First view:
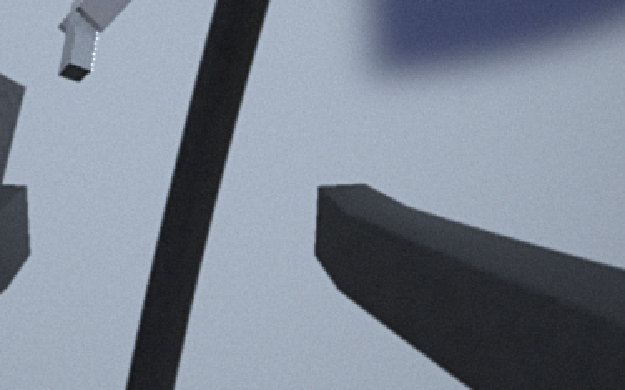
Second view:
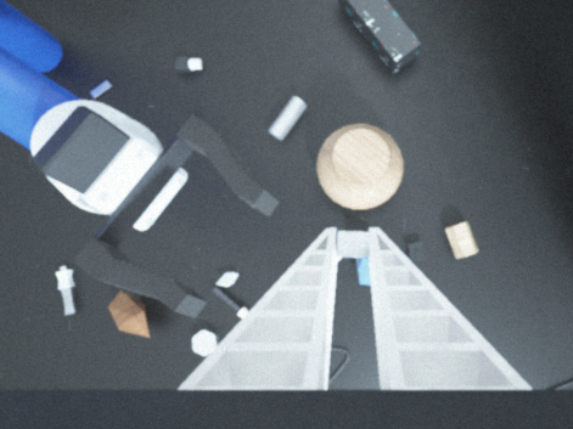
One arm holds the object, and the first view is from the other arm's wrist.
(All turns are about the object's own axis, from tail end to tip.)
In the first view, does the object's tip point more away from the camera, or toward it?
Toward
